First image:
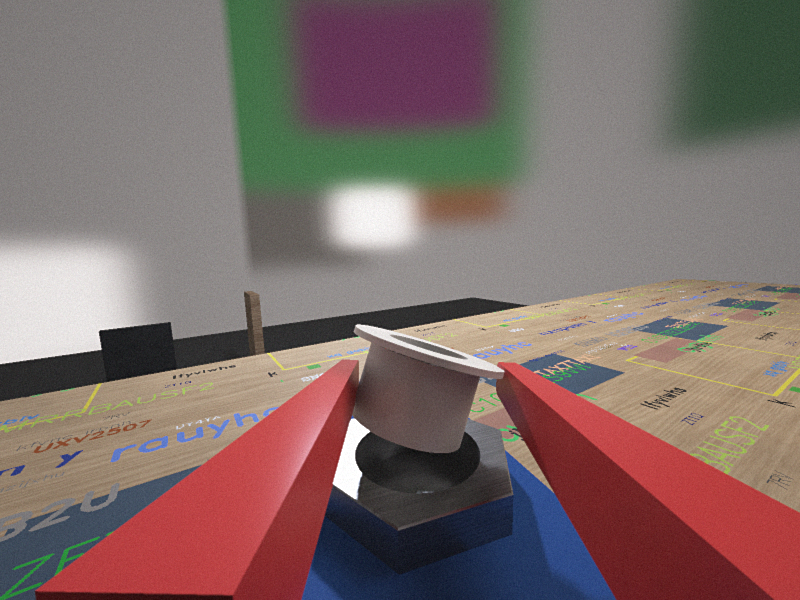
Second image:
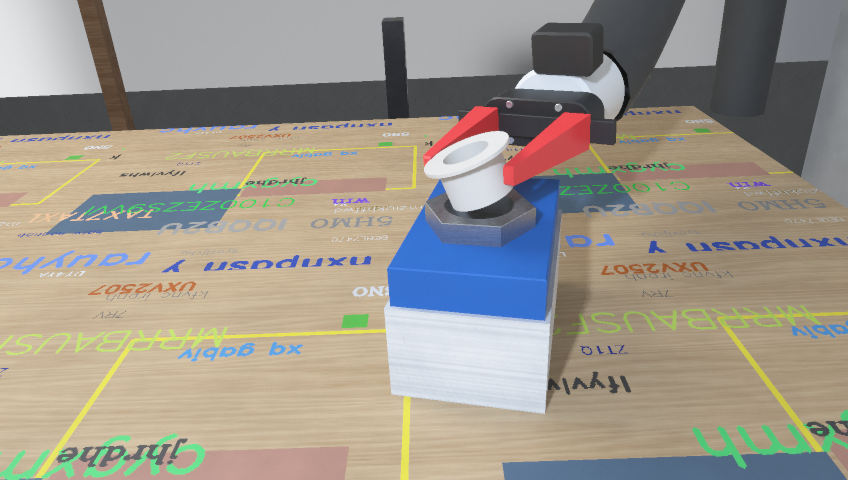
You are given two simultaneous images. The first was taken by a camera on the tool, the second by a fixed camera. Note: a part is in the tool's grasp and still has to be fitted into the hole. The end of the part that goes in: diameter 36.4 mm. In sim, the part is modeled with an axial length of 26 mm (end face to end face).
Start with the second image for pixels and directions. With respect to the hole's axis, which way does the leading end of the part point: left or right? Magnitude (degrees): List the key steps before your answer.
Leading end at (482, 194)
20 mm back along its center line: (469, 162)
If it were straight, that would be at (482, 160)
The difference has a component of 13.2 px left
At about 1.85 px/mm, that's 13.2 / 1.85 = 7.1 mm
Its top leans asin(7.1 / 20) = 21° that way, so its leading end points right
Answer: Right, 21 degrees

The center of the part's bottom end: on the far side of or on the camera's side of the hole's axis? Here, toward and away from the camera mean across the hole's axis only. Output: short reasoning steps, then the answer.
The second image: leading end at (482, 194), hole at (479, 204)
The first image: leading end at (405, 424), hole at (416, 449)
Let g be the gap along the axis, d the offset away from the second image's camera, and s the offset to the right in the second image
s ≈ 2.1 mm
In the second image it looks 5.6 mm out along the axis: 0.92 g + 0.4 d = 5.6
In the first image it looks 7.3 mm out along the axis: 0.84 g - 0.46 d - 0.27 s = 7.3
Solving: g = 7.5 mm, d = -3.3 mm
Answer: Camera's side

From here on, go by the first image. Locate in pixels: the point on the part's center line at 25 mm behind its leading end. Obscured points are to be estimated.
(427, 350)

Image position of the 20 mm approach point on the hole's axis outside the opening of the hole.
(415, 390)

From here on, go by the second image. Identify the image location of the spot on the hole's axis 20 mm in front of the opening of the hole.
(479, 171)

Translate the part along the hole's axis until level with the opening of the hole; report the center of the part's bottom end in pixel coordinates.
(483, 206)

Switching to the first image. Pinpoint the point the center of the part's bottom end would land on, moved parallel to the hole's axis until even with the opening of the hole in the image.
(406, 446)
